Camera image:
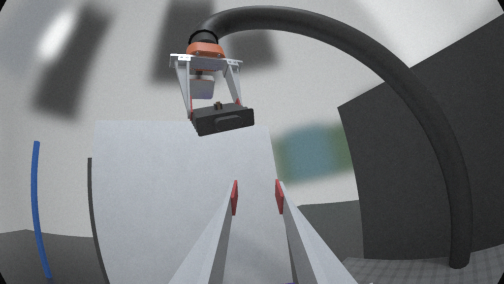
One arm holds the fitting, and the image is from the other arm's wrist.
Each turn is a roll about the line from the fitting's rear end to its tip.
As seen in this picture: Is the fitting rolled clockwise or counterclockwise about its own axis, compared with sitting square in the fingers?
Counterclockwise
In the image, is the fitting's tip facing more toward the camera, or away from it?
Toward
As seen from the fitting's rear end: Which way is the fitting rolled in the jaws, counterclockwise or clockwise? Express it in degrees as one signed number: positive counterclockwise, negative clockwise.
-11
